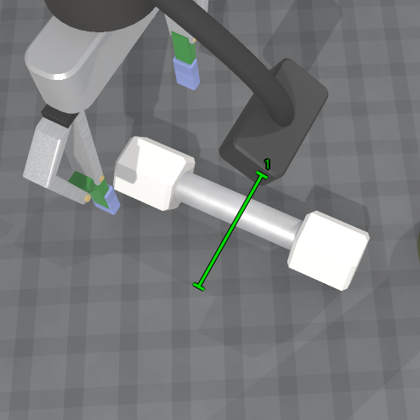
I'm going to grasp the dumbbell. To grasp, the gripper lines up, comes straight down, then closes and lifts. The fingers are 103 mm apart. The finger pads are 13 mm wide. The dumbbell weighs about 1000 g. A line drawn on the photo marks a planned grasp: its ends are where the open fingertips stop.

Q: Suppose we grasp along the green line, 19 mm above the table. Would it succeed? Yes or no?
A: Yes
